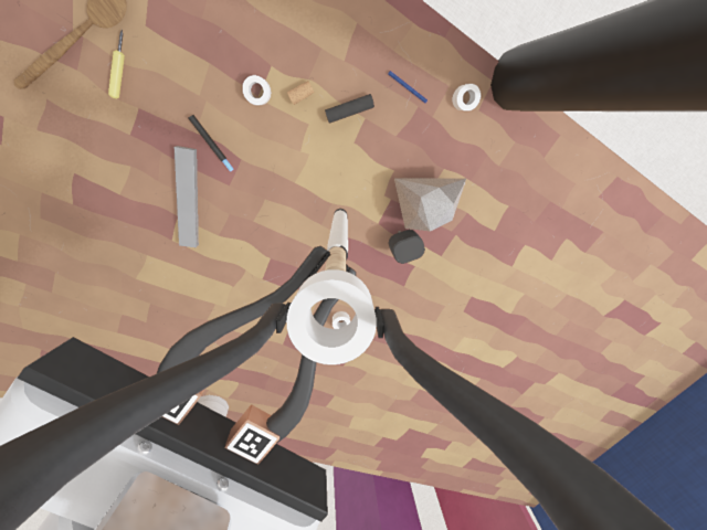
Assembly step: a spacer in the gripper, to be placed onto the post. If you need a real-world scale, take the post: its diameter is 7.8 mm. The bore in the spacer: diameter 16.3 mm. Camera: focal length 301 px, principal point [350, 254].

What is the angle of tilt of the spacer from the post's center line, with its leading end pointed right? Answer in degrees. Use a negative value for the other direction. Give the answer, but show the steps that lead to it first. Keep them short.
Leading end at [333, 307]
10 mm back along its center line: [332, 317]
If it were straight, that would be at [332, 321]
The difference has a component of 0.6 px left
At about 3.1 px/mm, that's 0.6 / 3.1 = 0.2 mm
Its rear end leans asin(0.2 / 10) = 1° that way, so its leading end points right
Final answer: 1

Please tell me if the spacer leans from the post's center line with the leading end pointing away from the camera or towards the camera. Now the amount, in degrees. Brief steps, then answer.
If it were straight, the spacer would be seen about 28° from end-on
It's seen about 20° from end-on
Its rear end leans 28 - 20 = 8° towards the camera, so its leading end points away from the camera
Final answer: away, 8°

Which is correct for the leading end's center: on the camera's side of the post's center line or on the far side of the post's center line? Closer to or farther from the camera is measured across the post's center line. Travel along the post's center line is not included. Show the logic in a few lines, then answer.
Leading end at [333, 307], post at [335, 276]
Gap along the axis ≈ 3.0 mm
Pushed straight on, it lands at [334, 303]
Its miss has a component of 27.0 px away from the camera
Scale that way ≈ 2.55 px/mm
Offset = 27.0 / 2.55 = 10.6 mm
Final answer: far side
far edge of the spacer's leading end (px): [330, 343]
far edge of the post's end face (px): [334, 286]
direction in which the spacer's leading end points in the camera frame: [-0.01, -0.17, 0.98]
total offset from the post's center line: 10.6 mm
